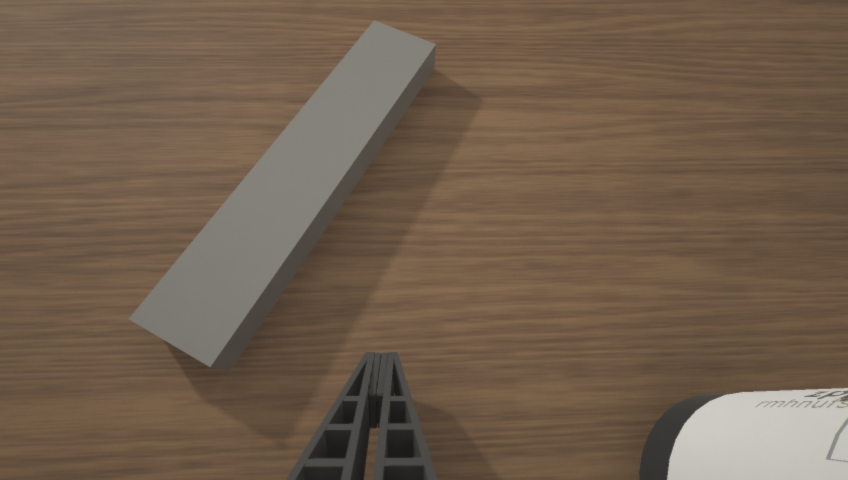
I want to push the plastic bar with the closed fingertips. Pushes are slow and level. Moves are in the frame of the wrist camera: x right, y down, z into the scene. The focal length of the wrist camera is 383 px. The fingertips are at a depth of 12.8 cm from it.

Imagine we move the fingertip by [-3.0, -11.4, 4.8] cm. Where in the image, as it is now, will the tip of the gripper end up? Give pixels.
[329, 84]

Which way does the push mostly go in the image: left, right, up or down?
up

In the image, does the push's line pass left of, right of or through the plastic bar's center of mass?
Right of it

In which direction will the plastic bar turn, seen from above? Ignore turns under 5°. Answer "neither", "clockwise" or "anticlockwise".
anticlockwise
